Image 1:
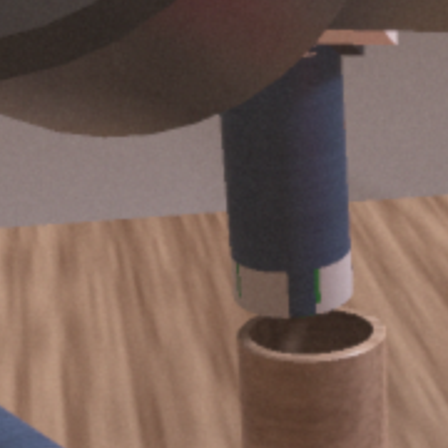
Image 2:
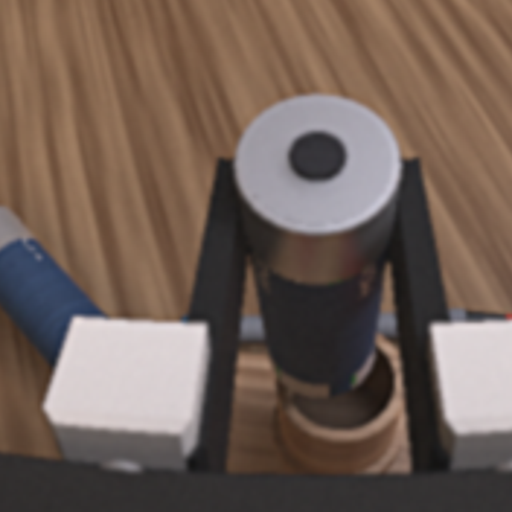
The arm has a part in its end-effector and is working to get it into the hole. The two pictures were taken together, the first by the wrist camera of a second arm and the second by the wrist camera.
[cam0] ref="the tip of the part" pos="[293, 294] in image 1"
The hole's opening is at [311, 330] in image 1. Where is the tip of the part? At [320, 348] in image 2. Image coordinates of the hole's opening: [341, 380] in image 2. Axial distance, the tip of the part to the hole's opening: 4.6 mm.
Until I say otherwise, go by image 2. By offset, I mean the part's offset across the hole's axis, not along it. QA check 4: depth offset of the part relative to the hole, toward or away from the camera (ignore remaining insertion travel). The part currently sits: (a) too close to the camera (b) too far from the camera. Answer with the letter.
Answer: b
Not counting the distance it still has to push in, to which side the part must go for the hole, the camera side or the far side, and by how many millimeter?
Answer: To the camera side, 5 mm.
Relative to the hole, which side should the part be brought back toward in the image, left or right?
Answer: Right
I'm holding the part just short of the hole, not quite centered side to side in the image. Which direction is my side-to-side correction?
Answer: Rightward.
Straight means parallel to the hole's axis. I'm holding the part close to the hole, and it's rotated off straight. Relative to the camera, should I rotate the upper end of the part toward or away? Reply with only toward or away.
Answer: away
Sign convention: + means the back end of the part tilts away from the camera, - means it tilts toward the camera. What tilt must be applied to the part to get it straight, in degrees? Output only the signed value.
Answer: +3
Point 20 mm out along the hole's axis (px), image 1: [307, 221]
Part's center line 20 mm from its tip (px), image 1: [286, 188]
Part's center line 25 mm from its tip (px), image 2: [319, 299]
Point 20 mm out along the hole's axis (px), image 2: [343, 341]
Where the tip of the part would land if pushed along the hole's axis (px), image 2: [320, 357]
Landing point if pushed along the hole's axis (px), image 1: [294, 319]
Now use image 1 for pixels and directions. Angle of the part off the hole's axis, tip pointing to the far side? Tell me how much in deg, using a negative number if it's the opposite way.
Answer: +3
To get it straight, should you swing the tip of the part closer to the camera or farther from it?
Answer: closer
